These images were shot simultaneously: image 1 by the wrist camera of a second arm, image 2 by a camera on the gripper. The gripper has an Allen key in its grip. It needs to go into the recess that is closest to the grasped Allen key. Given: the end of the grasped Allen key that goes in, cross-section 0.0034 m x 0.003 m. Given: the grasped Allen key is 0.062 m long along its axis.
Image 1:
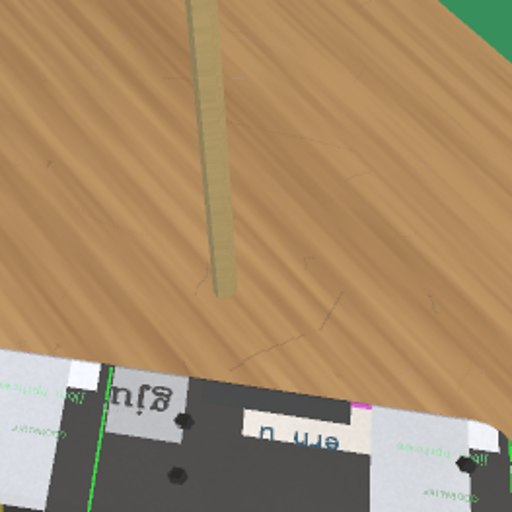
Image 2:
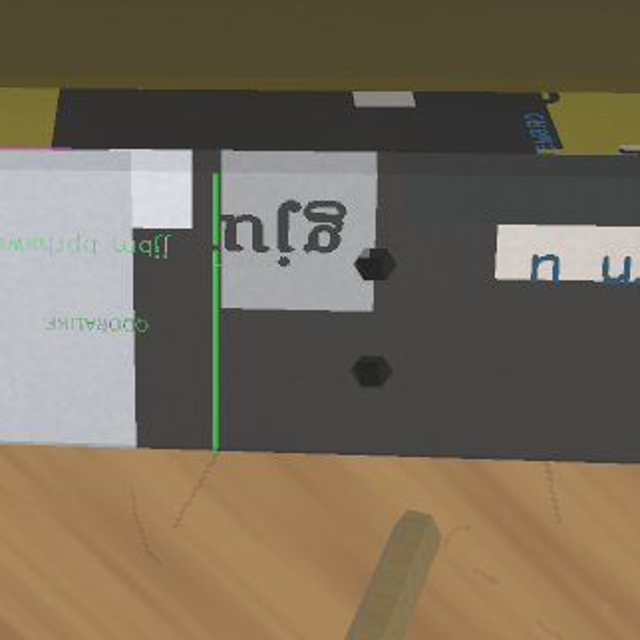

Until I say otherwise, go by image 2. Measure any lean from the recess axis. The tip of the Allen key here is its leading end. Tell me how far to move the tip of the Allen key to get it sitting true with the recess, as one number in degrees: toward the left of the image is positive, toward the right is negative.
14°

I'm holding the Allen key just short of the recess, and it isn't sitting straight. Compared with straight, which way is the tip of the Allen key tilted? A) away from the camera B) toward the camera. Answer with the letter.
A

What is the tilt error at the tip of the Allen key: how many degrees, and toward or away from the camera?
15° away from the camera

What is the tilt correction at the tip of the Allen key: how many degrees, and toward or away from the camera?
15° toward the camera
